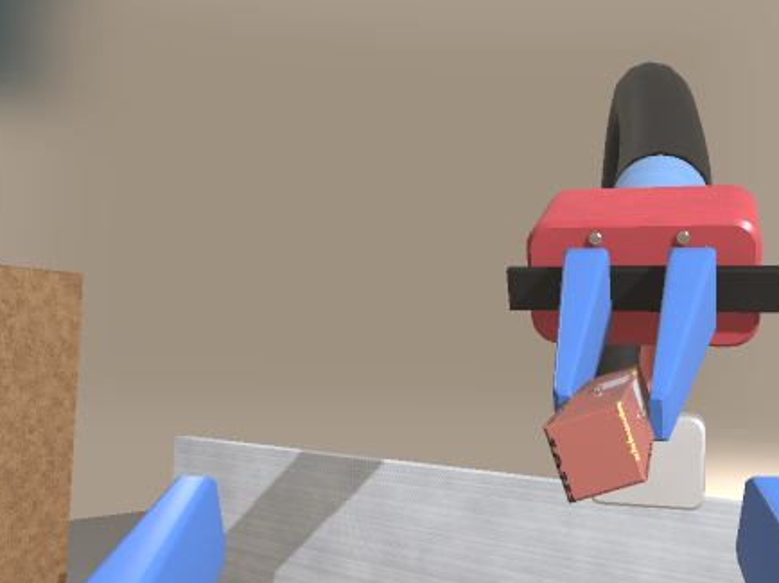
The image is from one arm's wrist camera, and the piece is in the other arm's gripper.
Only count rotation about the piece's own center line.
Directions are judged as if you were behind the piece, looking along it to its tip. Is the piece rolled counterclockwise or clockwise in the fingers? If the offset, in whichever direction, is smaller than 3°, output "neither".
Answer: Clockwise
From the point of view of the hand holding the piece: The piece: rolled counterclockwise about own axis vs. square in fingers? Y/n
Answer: No
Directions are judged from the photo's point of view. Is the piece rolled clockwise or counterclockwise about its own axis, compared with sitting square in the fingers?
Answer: Counterclockwise
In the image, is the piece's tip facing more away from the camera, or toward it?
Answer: Toward
